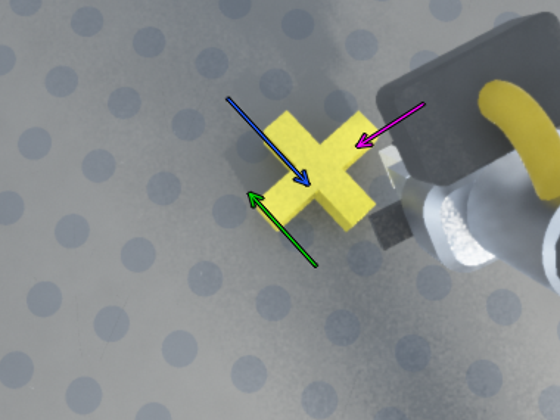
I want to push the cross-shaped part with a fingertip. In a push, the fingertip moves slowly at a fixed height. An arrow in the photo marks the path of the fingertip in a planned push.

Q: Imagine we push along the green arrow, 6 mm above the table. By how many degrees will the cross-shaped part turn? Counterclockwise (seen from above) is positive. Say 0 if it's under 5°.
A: -37
